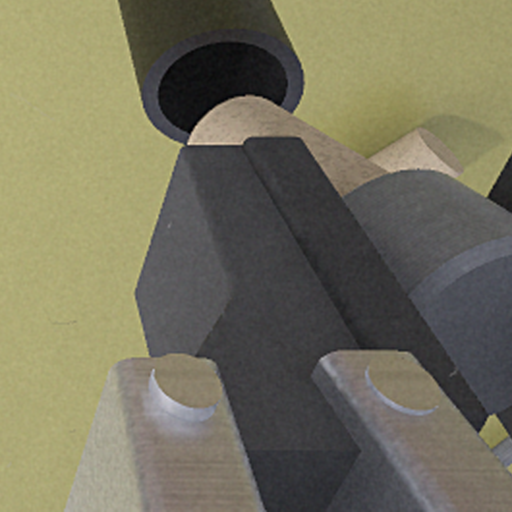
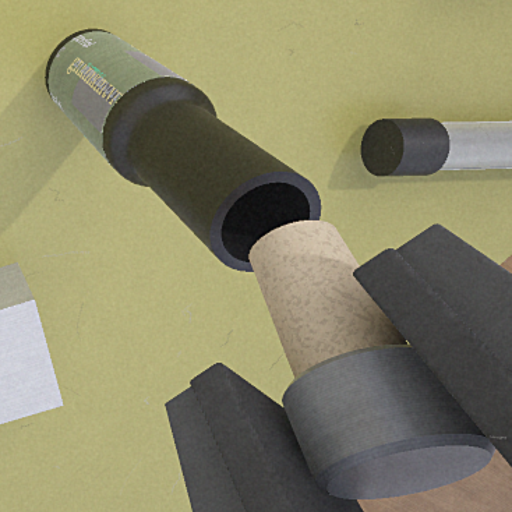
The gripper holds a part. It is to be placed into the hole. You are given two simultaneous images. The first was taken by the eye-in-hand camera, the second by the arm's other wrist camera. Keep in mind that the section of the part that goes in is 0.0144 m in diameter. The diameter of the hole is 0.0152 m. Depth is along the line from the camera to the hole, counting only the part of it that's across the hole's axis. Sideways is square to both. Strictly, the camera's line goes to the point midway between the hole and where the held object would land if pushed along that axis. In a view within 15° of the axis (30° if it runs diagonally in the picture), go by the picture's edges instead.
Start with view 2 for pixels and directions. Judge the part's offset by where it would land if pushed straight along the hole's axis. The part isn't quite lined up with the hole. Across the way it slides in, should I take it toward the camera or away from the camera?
away
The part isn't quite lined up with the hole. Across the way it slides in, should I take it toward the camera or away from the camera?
away
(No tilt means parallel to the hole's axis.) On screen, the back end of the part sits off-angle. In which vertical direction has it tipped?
Down
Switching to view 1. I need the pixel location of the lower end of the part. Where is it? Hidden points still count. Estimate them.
(235, 144)
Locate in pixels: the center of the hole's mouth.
(221, 91)
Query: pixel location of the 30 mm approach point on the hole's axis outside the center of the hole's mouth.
(284, 271)
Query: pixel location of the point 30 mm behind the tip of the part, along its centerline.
(436, 300)
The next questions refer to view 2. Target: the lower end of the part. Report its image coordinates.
(292, 246)
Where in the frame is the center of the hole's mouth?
(265, 223)
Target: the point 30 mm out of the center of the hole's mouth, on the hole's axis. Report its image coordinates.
(388, 328)
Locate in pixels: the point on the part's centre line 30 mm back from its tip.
(383, 429)
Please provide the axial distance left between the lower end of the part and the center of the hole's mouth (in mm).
9.1 mm
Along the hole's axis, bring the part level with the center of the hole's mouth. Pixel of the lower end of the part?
(261, 220)
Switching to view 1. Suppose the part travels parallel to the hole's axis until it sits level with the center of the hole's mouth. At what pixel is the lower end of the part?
(219, 98)
